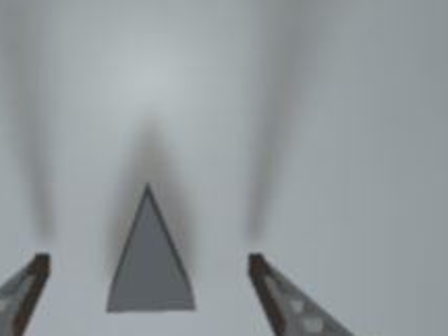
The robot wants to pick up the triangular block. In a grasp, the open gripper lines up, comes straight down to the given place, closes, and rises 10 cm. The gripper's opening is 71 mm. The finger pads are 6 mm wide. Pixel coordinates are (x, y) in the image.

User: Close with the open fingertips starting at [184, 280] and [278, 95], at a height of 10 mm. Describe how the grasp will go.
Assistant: A finger hits the triangular block on the way in.
